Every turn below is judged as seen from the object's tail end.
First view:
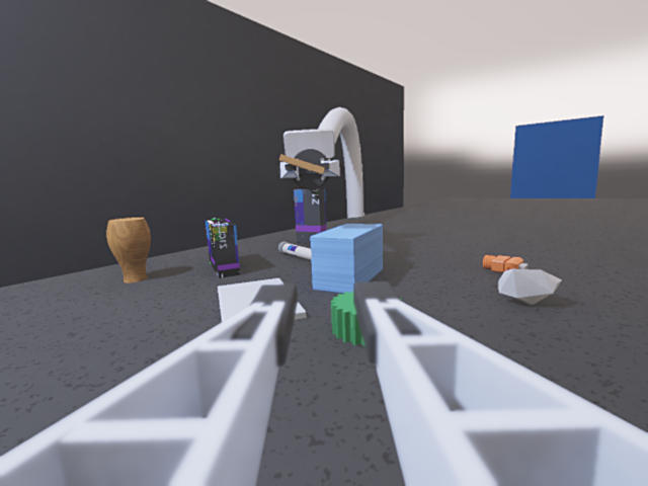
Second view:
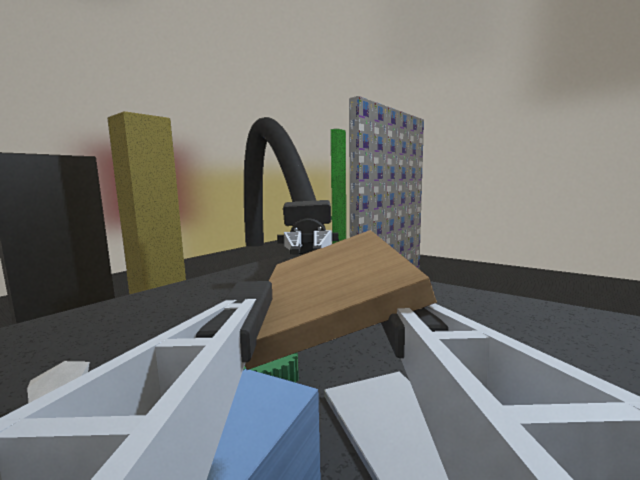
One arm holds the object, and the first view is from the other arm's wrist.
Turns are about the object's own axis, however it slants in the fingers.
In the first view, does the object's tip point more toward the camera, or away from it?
toward

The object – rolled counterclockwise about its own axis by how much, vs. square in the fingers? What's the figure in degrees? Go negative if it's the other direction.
19
